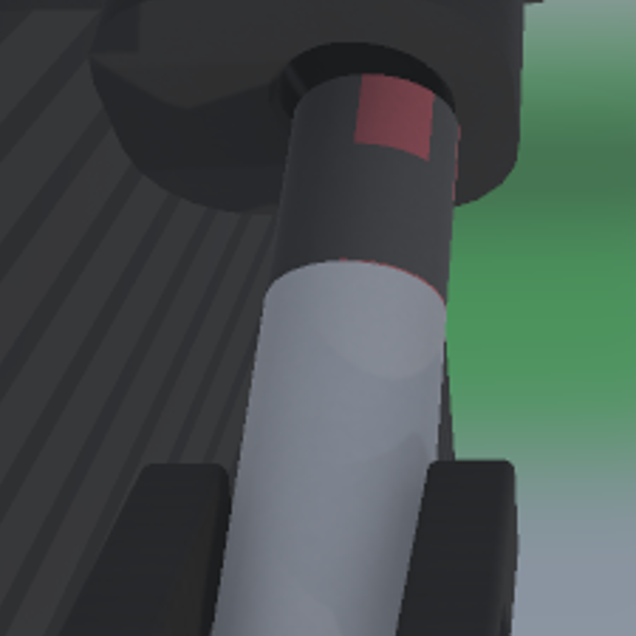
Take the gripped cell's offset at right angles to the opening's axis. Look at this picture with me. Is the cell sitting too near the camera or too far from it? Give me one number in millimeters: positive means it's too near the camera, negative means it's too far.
-1 mm
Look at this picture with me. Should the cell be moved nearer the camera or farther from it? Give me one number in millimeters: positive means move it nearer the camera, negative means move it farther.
+1 mm
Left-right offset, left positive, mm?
-1 mm
